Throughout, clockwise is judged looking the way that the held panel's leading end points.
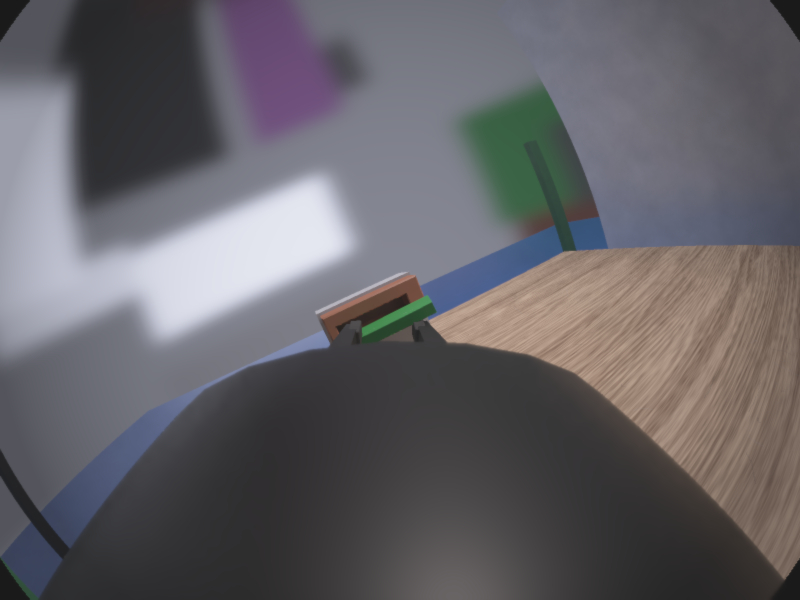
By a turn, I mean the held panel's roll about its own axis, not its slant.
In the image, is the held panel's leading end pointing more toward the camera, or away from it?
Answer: away
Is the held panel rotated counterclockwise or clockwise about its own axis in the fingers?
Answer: counterclockwise
